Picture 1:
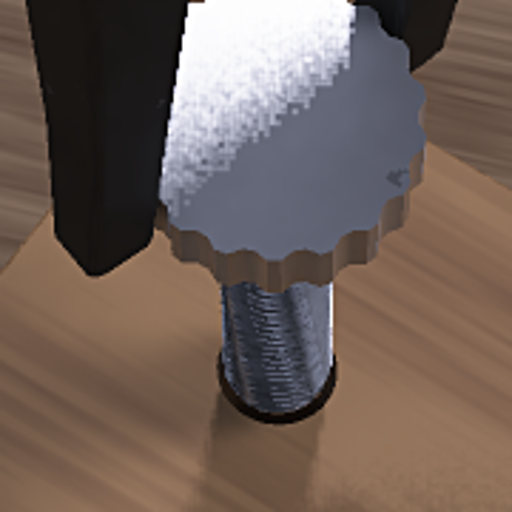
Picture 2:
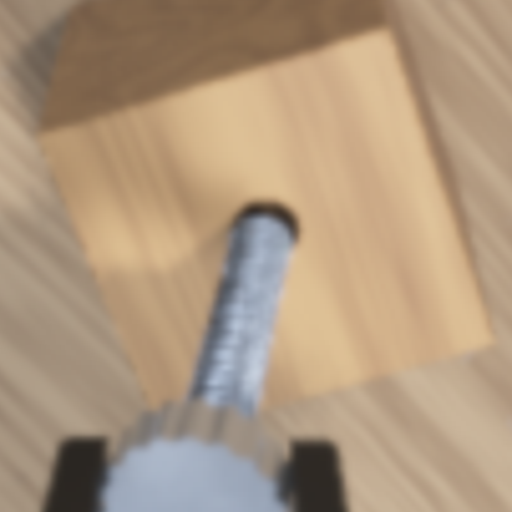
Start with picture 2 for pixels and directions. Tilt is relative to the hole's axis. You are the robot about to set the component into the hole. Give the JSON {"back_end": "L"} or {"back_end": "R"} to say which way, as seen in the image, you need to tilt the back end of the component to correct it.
{"back_end": "R"}
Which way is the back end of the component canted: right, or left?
It's canted left.
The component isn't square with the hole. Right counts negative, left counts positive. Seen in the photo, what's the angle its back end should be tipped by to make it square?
-8.3°
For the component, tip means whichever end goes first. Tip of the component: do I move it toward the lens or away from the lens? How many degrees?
Away from the lens, 4.1°
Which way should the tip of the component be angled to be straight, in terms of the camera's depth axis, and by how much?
Away from the camera, 4.1°
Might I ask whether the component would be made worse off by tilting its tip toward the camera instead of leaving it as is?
Yes
